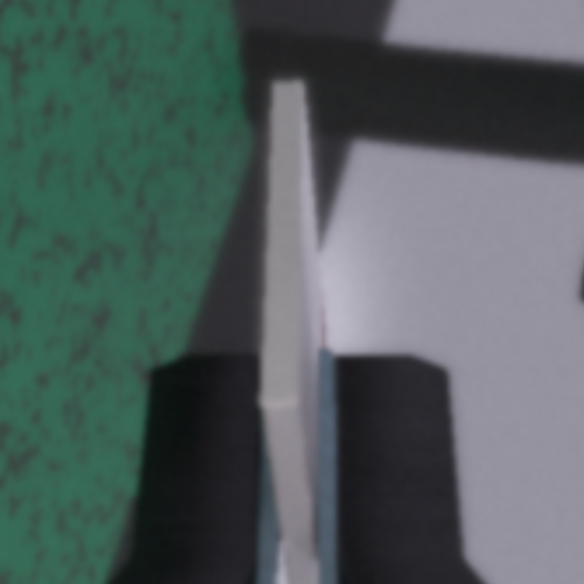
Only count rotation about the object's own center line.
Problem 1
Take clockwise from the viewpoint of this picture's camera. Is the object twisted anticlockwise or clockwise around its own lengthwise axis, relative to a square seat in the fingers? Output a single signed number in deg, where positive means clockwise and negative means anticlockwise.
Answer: -4
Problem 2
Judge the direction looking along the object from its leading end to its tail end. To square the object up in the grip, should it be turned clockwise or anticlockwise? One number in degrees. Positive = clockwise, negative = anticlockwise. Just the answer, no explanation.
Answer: -4
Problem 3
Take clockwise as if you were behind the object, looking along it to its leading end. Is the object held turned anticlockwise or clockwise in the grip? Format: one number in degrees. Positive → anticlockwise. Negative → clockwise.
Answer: 4
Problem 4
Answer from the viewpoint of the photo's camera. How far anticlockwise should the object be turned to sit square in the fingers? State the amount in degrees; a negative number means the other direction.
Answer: -4
